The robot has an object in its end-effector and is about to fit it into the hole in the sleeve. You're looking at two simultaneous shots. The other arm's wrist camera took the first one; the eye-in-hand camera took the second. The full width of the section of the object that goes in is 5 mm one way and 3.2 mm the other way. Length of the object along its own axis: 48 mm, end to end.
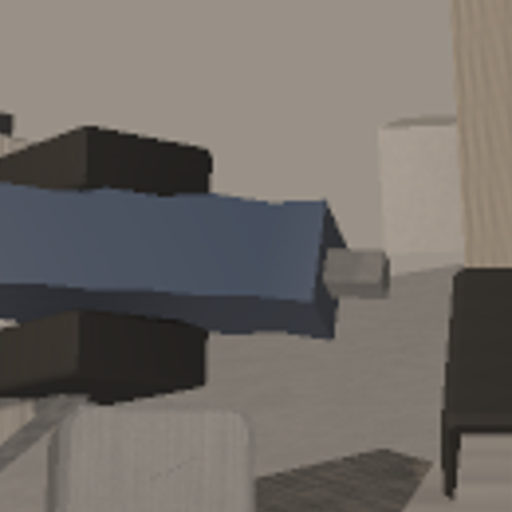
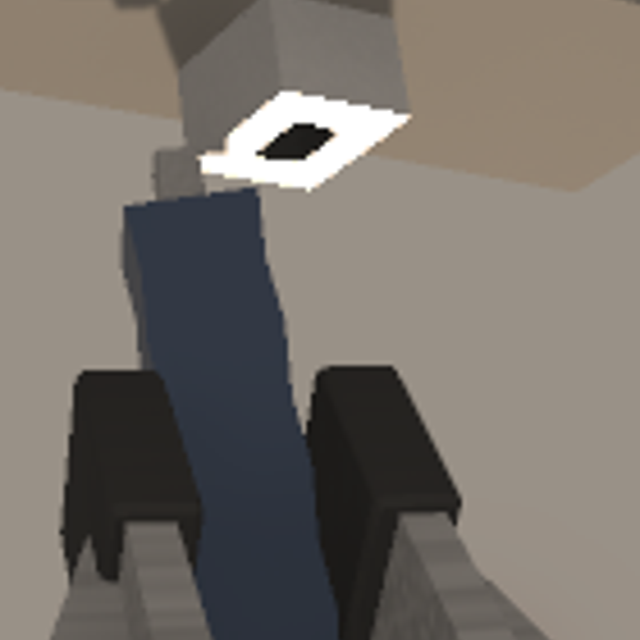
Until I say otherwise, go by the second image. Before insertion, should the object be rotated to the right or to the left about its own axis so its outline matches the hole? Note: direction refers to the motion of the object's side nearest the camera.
Right

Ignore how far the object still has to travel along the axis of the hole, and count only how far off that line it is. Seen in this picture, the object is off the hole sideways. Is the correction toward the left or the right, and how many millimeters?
Toward the right, 9 mm

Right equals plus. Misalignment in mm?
-9 mm

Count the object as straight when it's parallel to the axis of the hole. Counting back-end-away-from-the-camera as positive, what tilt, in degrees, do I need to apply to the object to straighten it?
-3 degrees

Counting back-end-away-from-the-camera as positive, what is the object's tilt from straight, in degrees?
3 degrees
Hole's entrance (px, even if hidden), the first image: (394, 183)
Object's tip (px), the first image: (386, 274)
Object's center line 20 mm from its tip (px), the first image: (160, 262)
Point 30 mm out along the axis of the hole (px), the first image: (66, 198)
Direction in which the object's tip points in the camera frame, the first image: [1.00, 0.05, -0.08]
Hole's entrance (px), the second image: (297, 143)
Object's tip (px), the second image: (174, 159)
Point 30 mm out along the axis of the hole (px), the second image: (345, 563)
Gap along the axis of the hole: 0 mm
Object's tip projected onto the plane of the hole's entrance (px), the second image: (173, 155)
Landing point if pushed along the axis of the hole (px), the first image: (389, 274)
